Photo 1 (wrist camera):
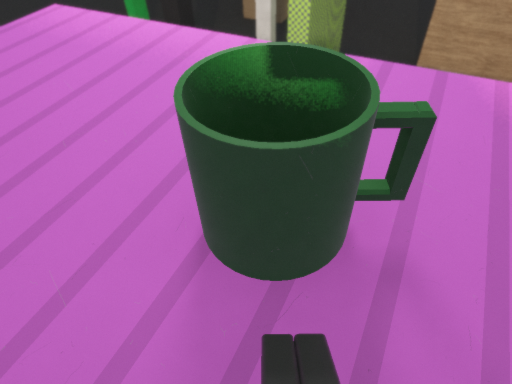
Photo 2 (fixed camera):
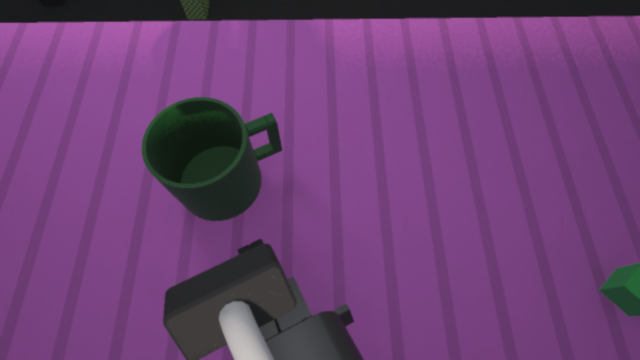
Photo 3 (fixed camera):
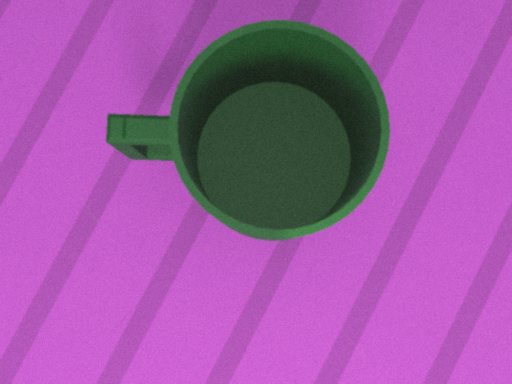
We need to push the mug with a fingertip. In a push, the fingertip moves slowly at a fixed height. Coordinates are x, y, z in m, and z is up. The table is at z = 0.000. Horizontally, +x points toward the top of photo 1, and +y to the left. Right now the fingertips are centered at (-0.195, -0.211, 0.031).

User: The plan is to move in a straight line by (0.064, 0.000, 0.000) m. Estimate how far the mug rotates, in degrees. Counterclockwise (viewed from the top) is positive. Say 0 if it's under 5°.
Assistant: 0
